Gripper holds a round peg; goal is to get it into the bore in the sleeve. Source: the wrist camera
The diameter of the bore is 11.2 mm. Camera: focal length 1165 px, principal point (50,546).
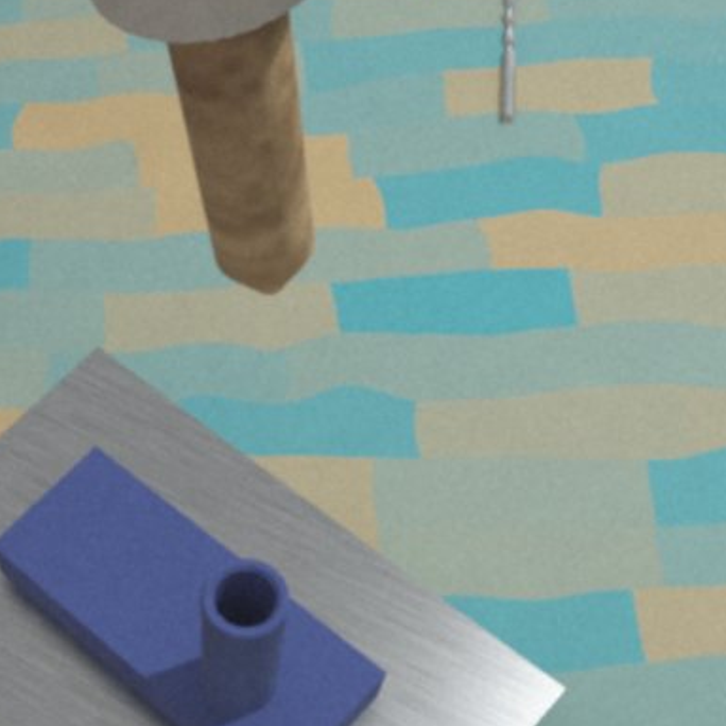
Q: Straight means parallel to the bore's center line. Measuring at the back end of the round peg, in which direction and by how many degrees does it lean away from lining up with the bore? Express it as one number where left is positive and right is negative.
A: +8.8°
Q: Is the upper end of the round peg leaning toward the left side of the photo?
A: Yes
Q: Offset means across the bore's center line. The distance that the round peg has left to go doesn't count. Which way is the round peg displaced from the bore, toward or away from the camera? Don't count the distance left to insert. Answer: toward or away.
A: away
